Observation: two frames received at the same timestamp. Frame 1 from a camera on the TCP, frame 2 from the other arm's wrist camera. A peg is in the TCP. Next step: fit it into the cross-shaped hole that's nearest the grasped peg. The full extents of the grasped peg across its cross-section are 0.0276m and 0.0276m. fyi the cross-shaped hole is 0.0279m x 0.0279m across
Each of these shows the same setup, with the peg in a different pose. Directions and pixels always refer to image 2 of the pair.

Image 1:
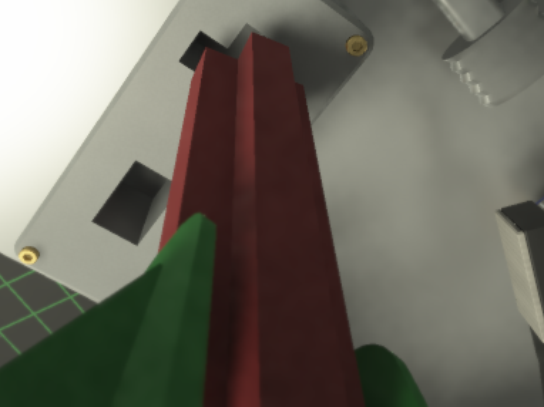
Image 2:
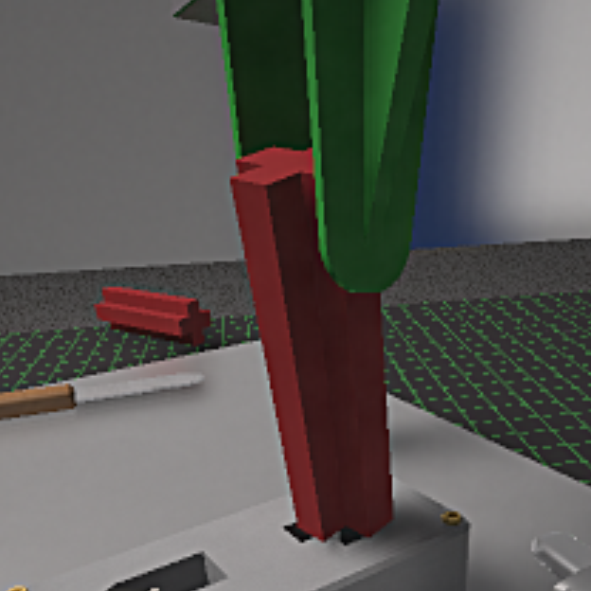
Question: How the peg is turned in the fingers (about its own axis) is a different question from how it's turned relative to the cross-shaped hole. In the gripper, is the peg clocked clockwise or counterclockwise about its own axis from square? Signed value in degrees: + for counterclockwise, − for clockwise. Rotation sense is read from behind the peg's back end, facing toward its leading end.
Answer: 12

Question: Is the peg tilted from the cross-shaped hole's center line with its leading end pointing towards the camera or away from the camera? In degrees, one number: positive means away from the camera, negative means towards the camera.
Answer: 11

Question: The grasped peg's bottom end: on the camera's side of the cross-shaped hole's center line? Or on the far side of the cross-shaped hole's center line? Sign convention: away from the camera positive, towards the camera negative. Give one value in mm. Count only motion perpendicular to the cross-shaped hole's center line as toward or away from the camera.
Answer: -2.0

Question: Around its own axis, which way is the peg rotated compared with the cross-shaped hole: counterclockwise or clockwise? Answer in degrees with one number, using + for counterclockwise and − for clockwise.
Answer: 11
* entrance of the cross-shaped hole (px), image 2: [332, 519]

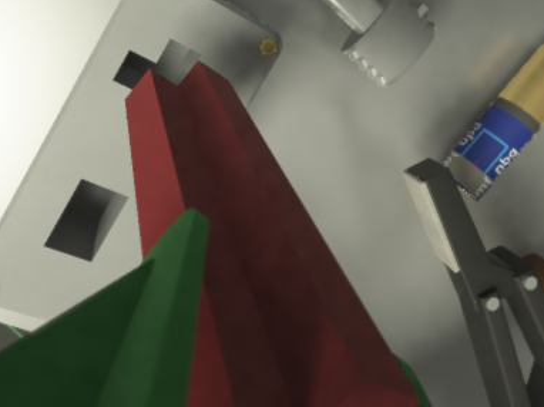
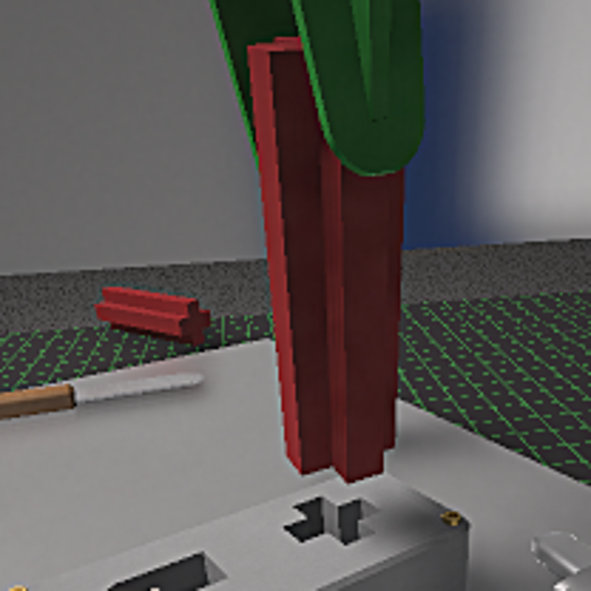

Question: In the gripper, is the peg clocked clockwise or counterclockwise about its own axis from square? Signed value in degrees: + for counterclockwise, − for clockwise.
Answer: -1

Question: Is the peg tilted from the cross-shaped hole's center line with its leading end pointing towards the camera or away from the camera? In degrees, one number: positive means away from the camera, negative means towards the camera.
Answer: 9

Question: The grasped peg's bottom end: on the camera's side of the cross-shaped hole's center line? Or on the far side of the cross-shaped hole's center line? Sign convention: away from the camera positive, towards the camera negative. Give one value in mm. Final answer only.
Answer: -2.3

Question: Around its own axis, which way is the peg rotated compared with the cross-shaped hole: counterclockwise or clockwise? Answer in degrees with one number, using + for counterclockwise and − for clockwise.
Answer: -8
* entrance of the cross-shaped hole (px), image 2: [332, 519]
